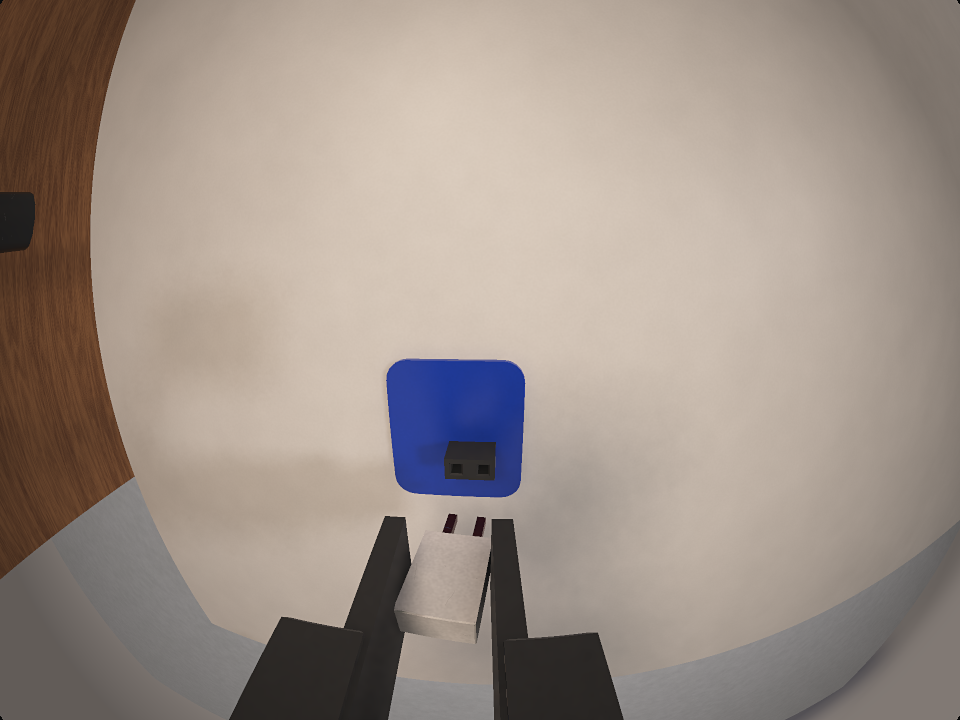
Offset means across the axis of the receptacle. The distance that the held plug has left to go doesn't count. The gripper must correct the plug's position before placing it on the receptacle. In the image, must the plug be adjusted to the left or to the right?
To the left

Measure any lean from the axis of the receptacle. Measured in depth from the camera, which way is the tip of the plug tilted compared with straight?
Toward the camera

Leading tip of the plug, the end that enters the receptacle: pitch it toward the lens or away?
Away

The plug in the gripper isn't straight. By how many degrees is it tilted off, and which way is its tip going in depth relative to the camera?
4°, tip toward the camera

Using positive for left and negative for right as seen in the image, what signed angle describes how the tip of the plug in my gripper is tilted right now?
-5°

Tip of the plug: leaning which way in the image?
Right

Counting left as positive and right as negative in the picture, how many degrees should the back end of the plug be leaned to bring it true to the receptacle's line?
-5°

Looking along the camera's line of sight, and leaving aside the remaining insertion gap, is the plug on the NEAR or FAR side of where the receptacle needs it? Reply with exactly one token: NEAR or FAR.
FAR

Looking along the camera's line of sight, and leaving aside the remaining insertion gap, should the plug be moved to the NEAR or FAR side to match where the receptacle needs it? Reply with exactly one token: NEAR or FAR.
NEAR

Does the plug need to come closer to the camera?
Yes.
